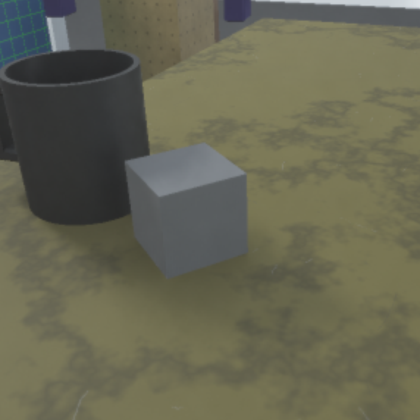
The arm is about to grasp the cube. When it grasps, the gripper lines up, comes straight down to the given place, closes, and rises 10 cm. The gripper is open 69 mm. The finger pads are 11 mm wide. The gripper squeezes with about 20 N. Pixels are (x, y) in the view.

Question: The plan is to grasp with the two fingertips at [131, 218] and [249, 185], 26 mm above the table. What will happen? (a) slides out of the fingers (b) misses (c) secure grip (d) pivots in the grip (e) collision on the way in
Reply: c
